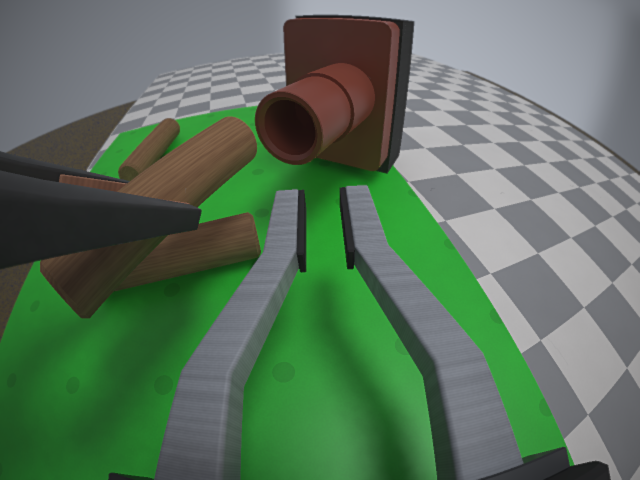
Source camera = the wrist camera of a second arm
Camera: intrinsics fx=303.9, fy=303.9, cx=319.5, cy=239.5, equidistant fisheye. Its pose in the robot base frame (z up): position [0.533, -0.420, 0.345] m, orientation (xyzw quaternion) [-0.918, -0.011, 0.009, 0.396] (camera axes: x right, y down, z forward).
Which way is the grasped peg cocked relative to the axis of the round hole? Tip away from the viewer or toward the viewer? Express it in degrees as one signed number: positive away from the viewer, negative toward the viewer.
0

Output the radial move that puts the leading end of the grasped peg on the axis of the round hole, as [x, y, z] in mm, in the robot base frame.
[15.1, -7.2, 0.9]

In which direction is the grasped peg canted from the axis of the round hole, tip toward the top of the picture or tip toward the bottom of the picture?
Up

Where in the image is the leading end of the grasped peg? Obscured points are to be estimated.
(238, 138)

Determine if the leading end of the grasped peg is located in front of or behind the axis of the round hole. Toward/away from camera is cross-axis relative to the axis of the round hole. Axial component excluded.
Behind

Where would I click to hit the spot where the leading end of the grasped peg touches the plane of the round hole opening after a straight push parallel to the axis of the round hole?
(257, 126)

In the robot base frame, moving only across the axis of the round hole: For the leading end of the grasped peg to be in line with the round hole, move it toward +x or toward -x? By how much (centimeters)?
+x, 1.51 cm

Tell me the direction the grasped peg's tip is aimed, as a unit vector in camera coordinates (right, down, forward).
[0.43, -0.64, 0.63]

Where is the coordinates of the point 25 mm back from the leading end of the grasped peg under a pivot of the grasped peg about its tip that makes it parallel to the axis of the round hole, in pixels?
(199, 163)

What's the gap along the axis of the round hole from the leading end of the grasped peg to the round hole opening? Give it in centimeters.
1.48 cm

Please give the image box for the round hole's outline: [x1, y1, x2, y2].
[261, 101, 313, 156]

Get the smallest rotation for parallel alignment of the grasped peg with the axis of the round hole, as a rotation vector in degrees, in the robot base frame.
[-2, 1, -2]

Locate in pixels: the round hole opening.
(286, 129)

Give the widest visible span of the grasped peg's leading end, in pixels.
42 px

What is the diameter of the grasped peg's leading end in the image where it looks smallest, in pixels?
29 px
